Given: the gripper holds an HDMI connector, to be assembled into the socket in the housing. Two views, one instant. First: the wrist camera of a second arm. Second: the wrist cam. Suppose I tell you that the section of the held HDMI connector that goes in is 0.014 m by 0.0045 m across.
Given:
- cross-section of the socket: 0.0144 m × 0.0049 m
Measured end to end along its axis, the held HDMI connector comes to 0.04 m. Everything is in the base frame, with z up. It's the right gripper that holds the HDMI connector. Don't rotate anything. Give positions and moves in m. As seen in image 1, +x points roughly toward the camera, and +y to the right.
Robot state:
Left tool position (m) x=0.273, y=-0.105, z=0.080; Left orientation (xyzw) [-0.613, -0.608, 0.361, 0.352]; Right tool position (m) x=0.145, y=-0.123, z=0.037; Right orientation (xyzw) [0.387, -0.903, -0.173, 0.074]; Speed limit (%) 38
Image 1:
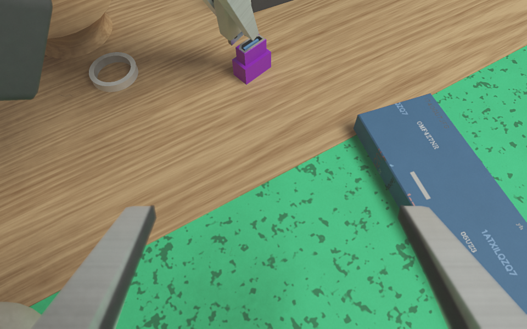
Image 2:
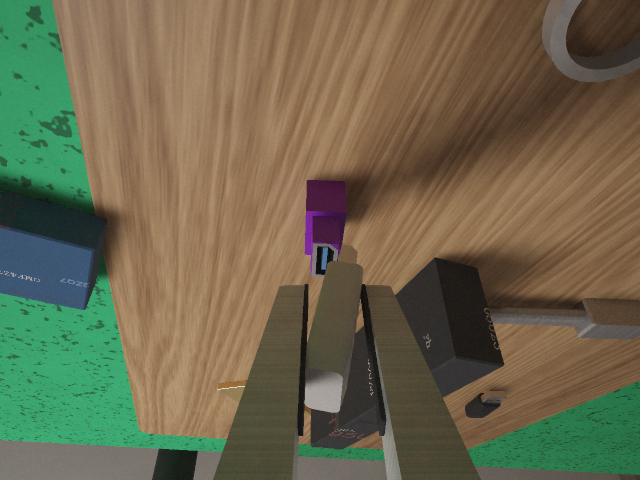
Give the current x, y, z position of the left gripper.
x=0.273, y=-0.105, z=0.080
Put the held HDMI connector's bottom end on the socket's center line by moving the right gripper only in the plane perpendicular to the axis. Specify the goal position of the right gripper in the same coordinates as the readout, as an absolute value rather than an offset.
x=0.147, y=-0.115, z=0.037
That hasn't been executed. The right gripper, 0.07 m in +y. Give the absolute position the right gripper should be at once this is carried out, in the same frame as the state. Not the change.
x=0.145, y=-0.053, z=0.037
